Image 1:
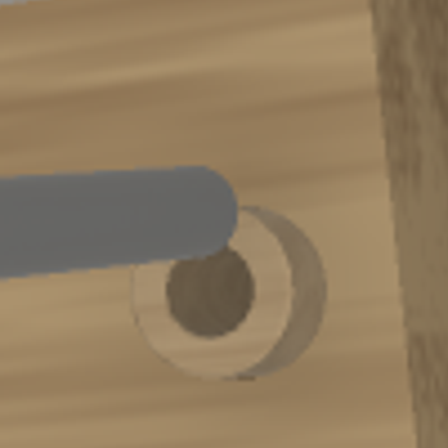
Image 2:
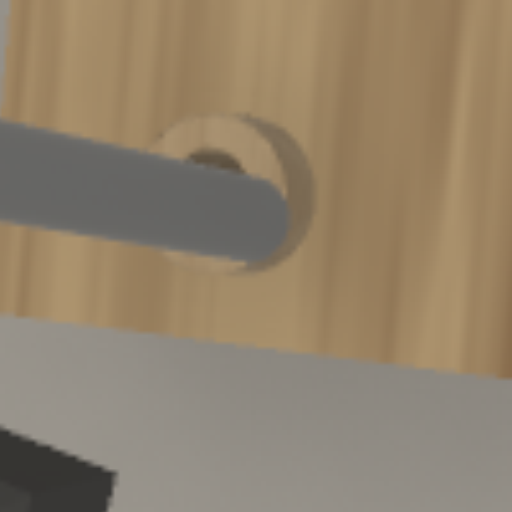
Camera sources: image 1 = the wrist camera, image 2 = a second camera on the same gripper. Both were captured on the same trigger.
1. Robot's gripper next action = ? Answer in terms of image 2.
Tilt the gripped tube's back end 4° down in the image and 4° closer to the camera, pivoting on its tip. Move the gripped tube 2 mm up in the image and 6 mm farther from the camera. Then guide it straight in.
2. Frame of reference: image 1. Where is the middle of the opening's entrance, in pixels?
[208, 290]
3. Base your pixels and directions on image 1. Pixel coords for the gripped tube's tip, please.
[196, 211]
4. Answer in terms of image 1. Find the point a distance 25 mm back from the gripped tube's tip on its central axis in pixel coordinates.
[34, 225]
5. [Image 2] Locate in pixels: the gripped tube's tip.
[249, 219]
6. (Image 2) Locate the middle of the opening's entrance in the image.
[207, 193]
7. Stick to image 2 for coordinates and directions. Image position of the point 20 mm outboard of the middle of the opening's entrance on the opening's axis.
[110, 189]
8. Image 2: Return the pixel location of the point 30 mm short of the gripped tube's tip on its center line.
[77, 185]
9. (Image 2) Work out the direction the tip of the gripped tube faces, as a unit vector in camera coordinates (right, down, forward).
[0.54, 0.15, 0.83]
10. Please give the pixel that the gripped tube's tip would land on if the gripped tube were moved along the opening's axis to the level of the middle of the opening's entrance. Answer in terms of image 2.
[270, 220]
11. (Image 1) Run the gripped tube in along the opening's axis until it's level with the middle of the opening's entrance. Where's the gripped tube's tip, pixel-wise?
[220, 214]
